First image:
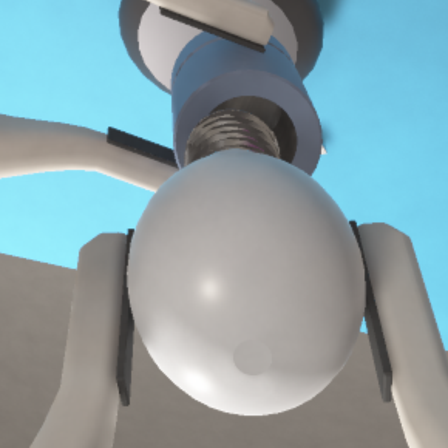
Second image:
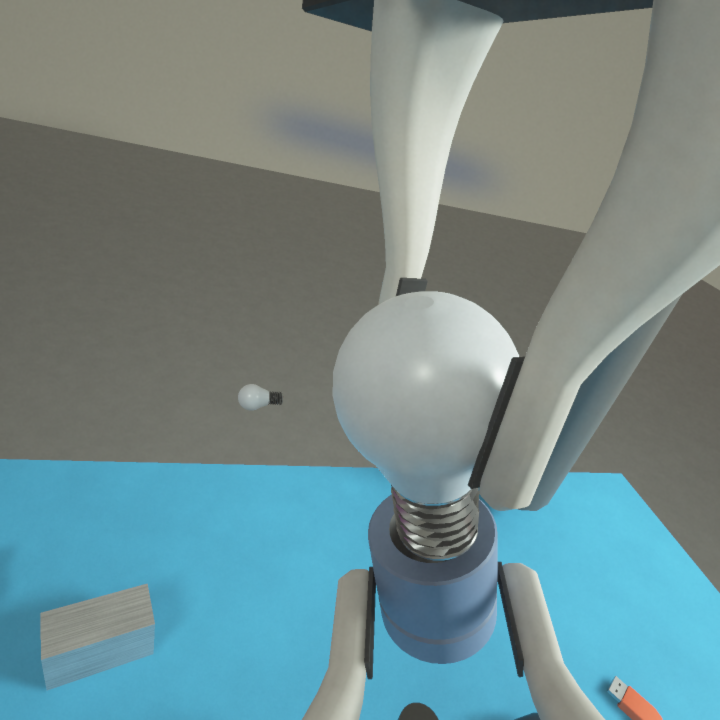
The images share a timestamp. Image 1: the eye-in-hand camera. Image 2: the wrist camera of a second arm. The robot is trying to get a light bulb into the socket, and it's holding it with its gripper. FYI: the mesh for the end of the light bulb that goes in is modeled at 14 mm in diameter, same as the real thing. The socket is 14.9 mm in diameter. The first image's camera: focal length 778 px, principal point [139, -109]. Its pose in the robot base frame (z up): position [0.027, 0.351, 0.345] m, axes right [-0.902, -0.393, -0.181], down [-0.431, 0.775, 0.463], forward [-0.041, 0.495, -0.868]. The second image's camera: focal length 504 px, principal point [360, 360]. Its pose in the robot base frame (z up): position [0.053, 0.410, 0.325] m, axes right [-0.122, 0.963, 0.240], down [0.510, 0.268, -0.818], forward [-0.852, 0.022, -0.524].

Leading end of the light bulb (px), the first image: [231, 151]
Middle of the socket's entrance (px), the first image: [247, 142]
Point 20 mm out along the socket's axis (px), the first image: [265, 215]
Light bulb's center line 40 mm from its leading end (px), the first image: [250, 337]
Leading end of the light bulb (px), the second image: [437, 527]
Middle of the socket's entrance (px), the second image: [431, 527]
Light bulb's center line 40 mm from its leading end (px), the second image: [420, 321]
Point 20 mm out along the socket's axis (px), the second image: [423, 439]
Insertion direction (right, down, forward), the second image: [0.13, 0.86, 0.50]
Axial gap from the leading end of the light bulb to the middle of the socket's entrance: 3 mm
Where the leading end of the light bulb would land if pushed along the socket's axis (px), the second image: [438, 538]
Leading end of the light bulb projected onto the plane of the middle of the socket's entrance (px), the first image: [229, 142]
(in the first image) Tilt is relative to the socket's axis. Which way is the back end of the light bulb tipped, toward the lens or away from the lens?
Toward the lens
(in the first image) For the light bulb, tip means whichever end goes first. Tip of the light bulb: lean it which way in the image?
Left
